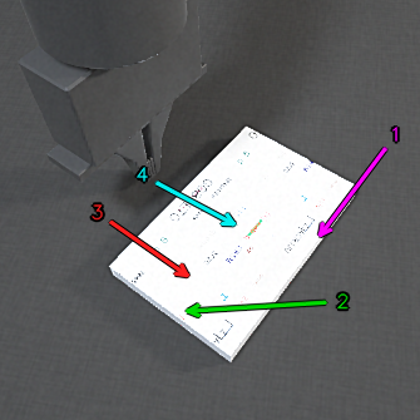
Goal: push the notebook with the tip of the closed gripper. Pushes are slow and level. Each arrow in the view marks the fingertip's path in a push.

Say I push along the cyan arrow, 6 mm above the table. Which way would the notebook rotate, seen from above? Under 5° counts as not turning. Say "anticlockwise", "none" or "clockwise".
none
